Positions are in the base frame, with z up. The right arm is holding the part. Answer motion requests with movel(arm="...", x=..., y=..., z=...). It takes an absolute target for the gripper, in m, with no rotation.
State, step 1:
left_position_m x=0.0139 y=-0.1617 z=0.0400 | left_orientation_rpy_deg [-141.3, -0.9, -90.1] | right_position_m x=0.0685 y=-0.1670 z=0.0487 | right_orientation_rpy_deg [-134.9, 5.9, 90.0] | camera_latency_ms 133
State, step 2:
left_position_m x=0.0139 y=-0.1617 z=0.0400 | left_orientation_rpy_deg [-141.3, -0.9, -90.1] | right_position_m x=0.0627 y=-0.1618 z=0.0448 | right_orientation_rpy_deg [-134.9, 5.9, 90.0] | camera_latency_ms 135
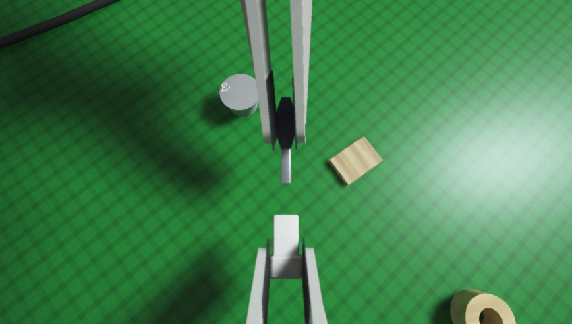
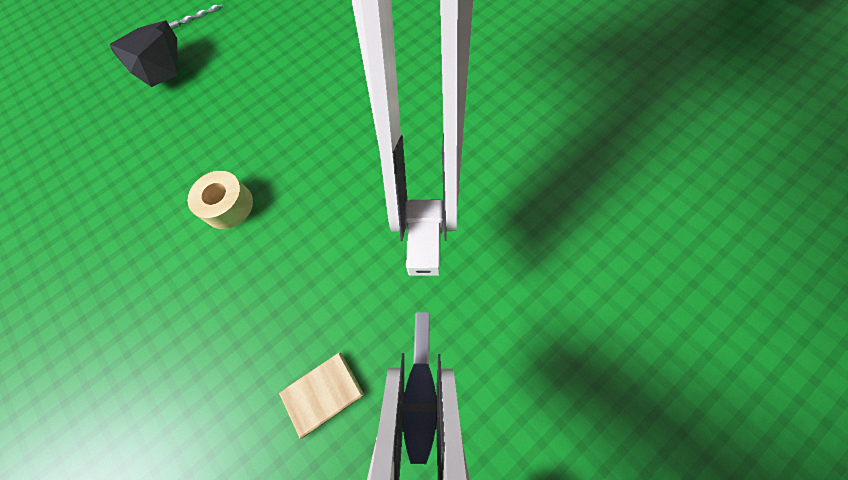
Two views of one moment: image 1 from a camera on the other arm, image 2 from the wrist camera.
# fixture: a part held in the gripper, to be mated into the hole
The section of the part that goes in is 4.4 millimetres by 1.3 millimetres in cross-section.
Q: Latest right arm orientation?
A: [-134.9, 5.9, 90.0]
